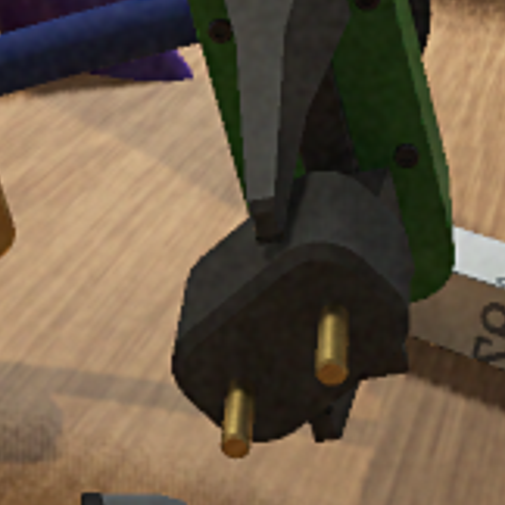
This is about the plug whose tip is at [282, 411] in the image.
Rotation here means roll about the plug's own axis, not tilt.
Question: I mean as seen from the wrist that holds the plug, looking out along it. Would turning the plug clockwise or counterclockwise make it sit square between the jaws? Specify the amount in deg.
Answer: Counterclockwise, 30.3°
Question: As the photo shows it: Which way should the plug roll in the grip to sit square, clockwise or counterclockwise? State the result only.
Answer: Clockwise
